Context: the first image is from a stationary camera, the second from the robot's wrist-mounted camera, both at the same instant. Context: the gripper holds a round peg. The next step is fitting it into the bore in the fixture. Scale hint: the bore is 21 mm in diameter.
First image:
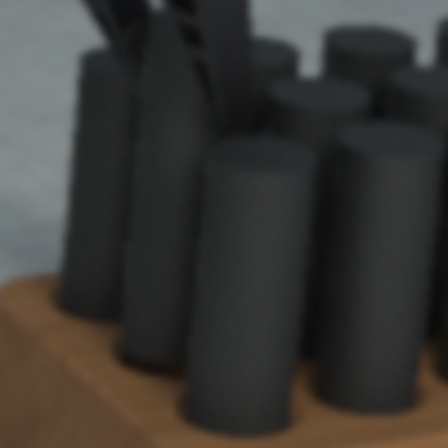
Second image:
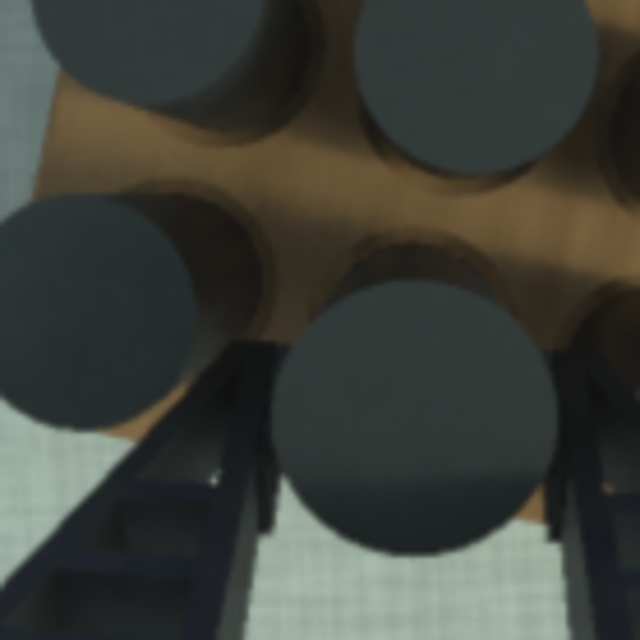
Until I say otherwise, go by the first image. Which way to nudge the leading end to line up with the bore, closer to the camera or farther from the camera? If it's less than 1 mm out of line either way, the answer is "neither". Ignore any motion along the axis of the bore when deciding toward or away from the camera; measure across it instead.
neither
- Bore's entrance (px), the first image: (170, 354)
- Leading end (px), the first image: (171, 343)
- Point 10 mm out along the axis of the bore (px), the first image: (175, 307)
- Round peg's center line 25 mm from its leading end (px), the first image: (182, 225)
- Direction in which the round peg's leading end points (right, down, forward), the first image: [-0.11, 0.98, 0.16]
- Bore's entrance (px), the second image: (412, 331)
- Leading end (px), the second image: (412, 333)
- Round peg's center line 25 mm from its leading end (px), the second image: (413, 356)
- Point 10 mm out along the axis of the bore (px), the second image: (412, 338)
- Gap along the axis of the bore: 2.4 mm
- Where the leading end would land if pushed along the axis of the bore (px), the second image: (412, 331)
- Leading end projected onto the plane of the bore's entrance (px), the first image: (170, 354)
